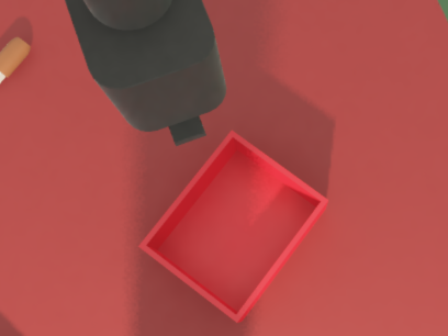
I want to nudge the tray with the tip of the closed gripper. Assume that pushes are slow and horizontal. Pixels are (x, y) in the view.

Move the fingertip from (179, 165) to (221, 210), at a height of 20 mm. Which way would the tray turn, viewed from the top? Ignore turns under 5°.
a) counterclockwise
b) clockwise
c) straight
c
